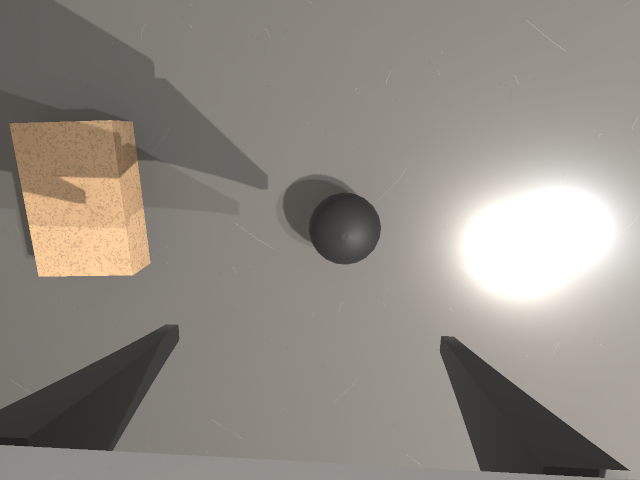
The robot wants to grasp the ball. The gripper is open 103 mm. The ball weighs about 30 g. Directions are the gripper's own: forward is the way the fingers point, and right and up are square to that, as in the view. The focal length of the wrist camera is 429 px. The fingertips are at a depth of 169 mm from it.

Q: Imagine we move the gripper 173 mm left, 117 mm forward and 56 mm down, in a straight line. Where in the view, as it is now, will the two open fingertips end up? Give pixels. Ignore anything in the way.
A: (3, 320) and (146, 326)

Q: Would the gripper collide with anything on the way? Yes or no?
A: No

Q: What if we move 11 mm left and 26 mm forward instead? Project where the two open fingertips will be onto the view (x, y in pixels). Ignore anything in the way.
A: (174, 305) and (401, 315)

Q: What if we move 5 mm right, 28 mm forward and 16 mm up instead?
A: (210, 272) and (440, 281)

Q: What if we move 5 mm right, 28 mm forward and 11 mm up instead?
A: (211, 282) and (440, 291)

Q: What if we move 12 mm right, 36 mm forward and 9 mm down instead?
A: (230, 317) and (446, 326)

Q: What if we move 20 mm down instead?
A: (181, 376) and (435, 388)

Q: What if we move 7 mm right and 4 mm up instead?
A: (195, 323) and (459, 334)

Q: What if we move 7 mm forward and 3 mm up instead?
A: (185, 318) and (436, 328)

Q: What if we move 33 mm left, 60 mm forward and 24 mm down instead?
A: (161, 321) and (349, 329)
